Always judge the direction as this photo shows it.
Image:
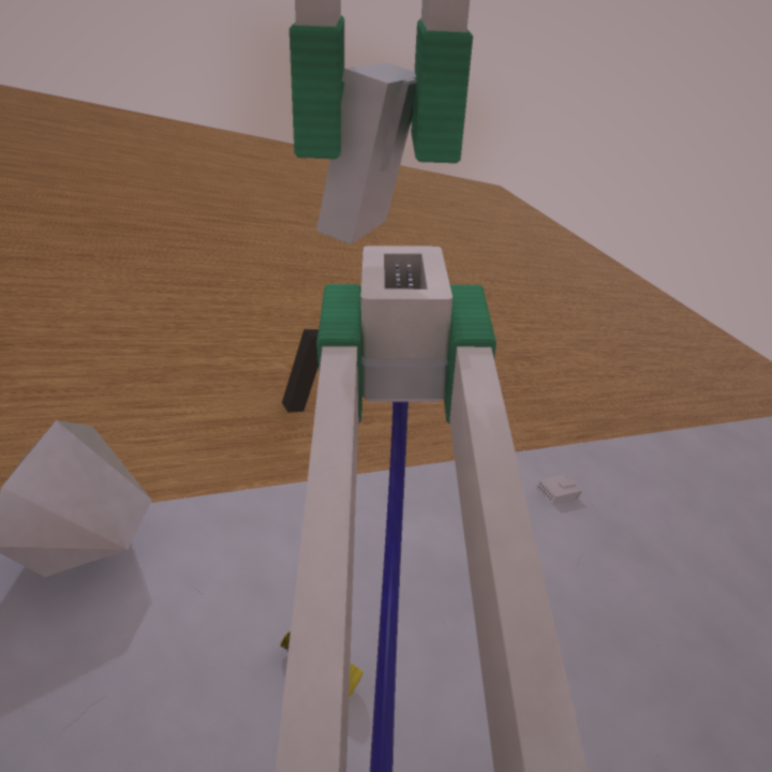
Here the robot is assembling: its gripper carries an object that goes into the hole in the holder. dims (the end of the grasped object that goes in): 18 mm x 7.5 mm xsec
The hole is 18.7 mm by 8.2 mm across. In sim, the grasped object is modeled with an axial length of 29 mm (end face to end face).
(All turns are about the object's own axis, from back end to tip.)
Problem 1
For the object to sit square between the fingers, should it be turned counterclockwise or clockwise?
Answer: Counterclockwise

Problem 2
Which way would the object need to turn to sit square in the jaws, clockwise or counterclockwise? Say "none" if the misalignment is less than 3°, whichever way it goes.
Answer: Counterclockwise
